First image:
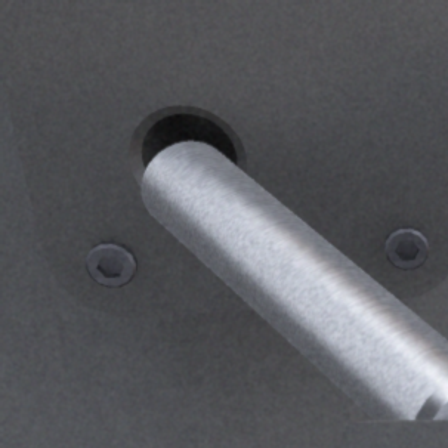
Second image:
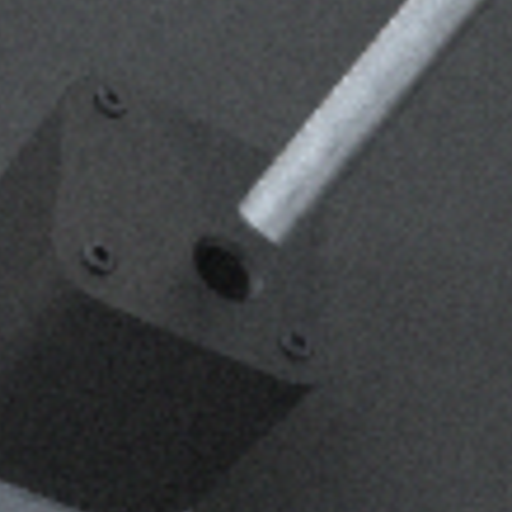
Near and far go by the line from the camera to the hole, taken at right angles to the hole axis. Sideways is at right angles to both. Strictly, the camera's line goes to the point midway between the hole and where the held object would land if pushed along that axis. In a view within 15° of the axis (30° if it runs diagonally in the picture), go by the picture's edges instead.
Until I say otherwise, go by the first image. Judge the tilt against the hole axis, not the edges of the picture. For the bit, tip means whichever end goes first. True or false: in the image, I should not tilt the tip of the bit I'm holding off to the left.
True

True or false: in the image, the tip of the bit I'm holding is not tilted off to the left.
False
